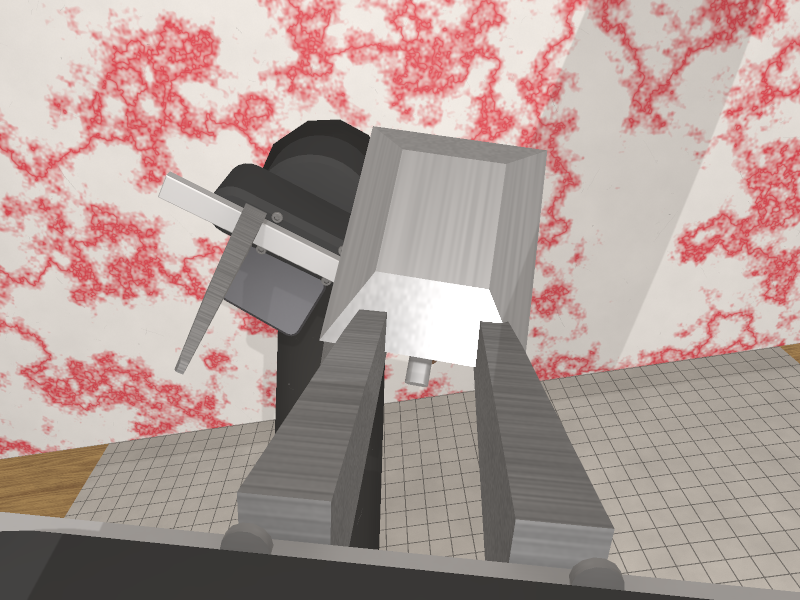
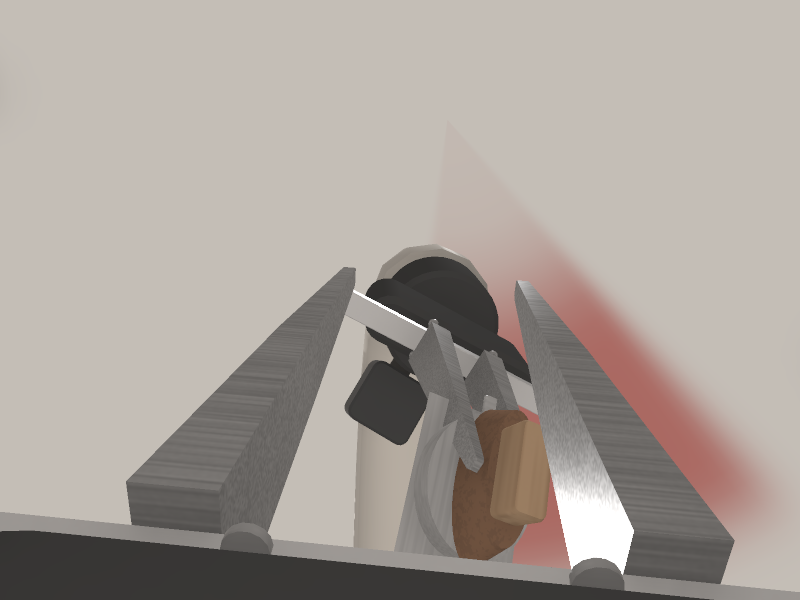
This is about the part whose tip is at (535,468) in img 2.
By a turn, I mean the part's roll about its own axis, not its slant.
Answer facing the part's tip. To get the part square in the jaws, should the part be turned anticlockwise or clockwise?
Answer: clockwise
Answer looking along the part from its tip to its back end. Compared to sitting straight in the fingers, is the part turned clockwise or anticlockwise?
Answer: anticlockwise
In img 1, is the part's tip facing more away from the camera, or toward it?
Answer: away
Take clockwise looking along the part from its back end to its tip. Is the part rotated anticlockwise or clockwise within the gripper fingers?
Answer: clockwise
